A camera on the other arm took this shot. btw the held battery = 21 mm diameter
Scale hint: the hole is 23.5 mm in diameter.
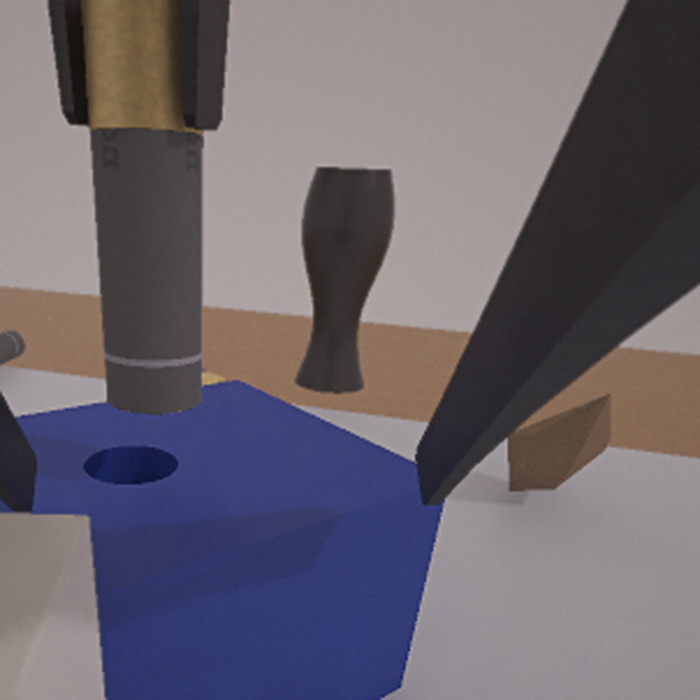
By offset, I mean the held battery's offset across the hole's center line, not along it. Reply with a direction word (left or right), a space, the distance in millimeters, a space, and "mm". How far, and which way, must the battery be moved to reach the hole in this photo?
left 6 mm

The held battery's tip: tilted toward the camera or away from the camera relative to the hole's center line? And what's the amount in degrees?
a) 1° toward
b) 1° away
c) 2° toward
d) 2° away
c

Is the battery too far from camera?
No

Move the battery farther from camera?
Yes

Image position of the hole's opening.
[131, 464]

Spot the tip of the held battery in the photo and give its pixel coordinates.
[154, 401]

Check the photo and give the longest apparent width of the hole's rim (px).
95 px

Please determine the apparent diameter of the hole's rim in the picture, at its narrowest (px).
39 px

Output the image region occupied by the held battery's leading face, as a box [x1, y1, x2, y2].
[107, 388, 201, 415]

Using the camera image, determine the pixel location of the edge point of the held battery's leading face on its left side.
[107, 401]

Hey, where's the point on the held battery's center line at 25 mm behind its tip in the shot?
[151, 282]

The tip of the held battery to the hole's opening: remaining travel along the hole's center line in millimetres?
19 mm

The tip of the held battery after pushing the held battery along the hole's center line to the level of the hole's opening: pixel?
[156, 477]

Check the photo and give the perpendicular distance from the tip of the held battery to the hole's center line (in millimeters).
10 mm
